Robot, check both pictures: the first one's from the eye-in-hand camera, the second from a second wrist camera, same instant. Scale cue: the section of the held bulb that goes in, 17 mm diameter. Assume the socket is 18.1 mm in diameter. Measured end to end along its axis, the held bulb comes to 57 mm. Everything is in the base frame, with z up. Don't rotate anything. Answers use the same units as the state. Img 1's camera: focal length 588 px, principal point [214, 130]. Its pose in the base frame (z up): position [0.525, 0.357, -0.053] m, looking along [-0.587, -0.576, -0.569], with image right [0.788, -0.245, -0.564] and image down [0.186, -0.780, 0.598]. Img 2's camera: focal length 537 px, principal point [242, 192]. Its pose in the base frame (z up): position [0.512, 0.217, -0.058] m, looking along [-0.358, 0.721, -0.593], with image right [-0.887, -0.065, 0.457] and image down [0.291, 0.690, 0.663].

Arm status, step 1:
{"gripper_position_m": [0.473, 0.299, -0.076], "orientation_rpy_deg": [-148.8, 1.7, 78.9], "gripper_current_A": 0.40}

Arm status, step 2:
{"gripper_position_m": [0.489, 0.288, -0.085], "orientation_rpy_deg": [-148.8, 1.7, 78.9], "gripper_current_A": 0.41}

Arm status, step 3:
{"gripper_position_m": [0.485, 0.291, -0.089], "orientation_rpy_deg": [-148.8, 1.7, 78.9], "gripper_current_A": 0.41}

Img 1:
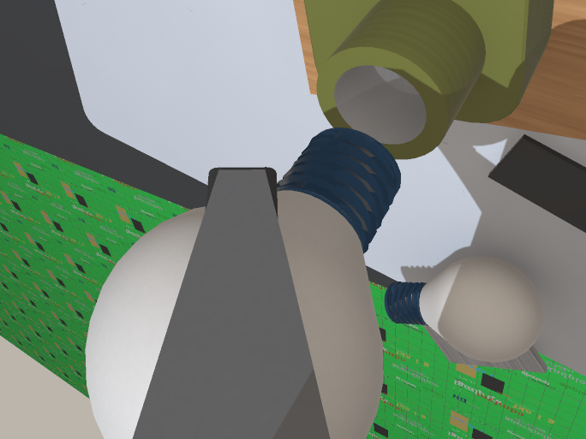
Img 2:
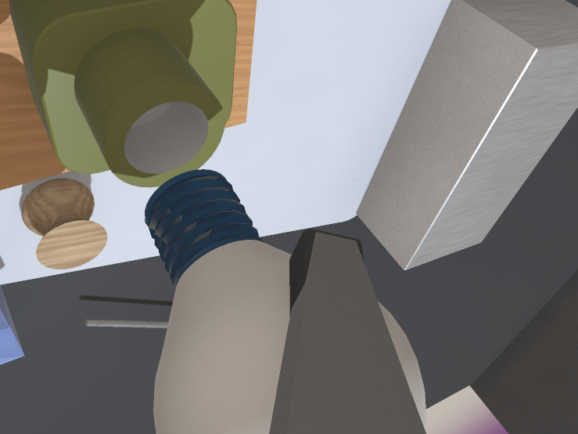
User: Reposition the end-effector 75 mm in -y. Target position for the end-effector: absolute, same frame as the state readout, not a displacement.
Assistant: [0.485, 0.216, -0.089]

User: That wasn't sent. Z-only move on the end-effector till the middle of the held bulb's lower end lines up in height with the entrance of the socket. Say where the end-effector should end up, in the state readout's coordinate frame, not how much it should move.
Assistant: [0.485, 0.291, -0.106]
